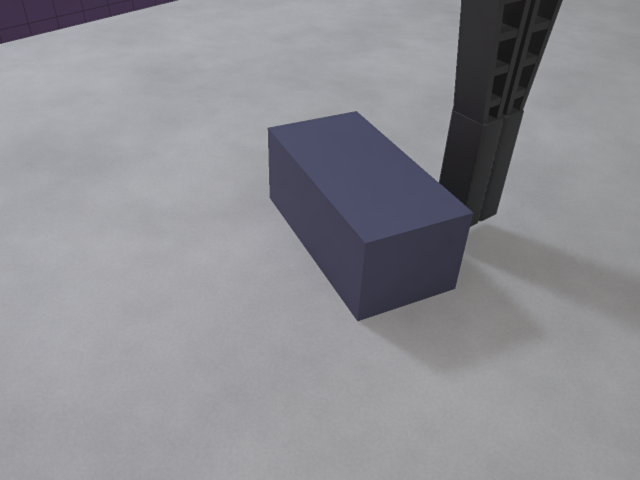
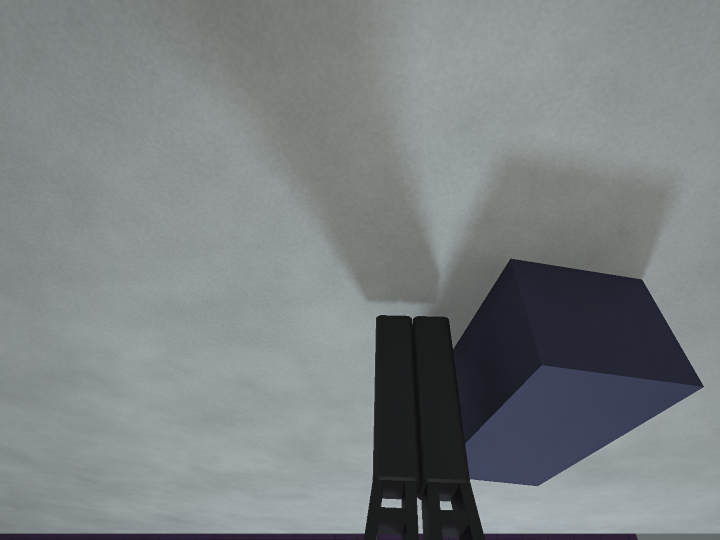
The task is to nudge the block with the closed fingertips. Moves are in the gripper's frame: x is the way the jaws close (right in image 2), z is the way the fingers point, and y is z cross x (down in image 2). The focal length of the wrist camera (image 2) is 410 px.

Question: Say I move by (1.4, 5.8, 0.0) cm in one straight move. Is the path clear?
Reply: No.

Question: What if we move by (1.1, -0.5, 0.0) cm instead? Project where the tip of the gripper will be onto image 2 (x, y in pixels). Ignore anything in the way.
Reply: (453, 321)
